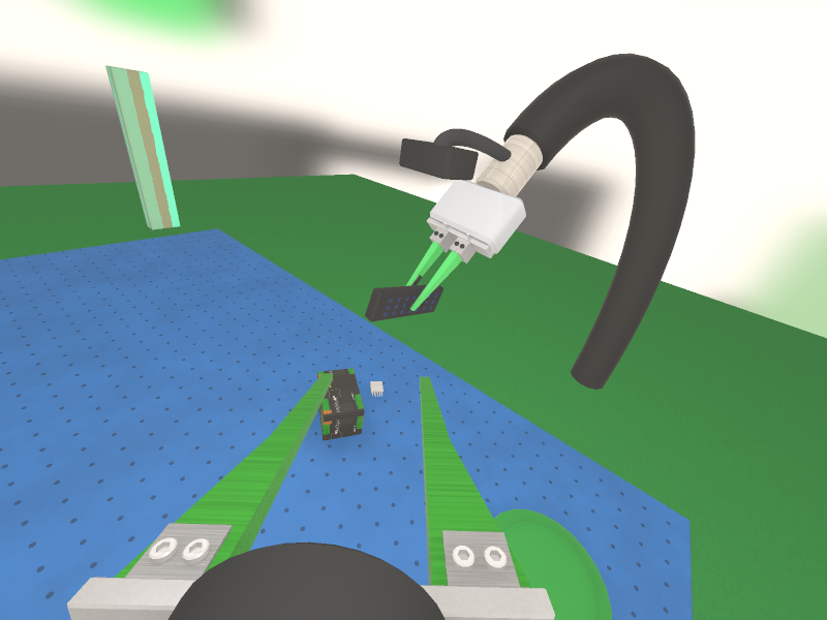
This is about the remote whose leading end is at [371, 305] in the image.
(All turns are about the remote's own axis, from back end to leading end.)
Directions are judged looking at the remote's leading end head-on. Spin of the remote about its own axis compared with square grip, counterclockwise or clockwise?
Clockwise
